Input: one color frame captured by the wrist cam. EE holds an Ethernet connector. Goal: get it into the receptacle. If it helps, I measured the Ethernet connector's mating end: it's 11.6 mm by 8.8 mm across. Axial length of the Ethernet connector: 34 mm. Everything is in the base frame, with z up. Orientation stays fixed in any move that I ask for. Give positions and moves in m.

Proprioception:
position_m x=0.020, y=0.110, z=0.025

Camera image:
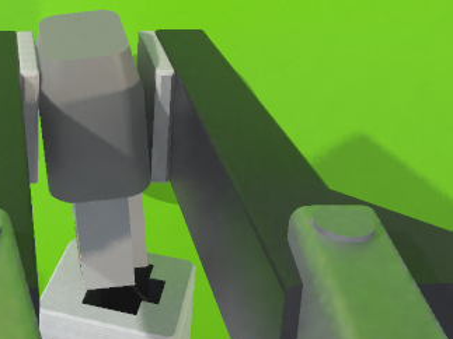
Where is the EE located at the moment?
x=0.020, y=0.110, z=0.025
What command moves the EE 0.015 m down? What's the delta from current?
x=0.000, y=0.000, z=-0.015
